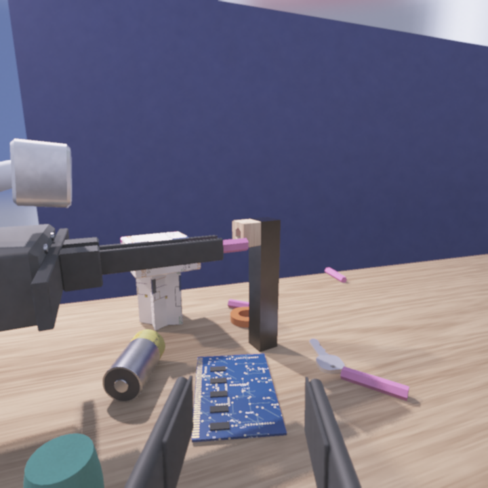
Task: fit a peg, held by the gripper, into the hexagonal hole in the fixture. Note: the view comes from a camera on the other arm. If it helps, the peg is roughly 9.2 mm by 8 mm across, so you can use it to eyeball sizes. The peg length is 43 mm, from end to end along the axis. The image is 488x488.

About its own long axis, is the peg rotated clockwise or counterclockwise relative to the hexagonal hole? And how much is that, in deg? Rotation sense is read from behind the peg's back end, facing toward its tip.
Hard to tell from this view: probably between 7 degrees clockwise and 30 degrees counterclockwise. I'd look again from closer, or from another side.
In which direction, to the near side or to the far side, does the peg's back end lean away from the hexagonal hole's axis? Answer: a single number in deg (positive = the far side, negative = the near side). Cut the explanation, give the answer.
+6
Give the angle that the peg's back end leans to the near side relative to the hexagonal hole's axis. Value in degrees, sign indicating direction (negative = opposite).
-6
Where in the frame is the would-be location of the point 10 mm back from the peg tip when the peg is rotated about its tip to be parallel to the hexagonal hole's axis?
(234, 245)
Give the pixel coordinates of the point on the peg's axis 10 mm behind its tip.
(233, 245)
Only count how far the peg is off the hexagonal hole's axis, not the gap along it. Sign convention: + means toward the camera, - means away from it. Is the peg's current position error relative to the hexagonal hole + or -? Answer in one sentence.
The error is +.
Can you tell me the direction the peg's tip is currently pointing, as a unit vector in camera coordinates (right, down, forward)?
[0.91, -0.10, 0.40]
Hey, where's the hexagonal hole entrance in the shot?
(238, 234)
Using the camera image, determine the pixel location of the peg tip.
(246, 244)
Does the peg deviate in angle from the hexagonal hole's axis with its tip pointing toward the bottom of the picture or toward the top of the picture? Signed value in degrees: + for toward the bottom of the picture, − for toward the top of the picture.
+1
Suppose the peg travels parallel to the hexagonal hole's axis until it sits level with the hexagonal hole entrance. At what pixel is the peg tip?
(246, 244)
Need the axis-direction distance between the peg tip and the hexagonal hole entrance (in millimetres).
0.6 mm
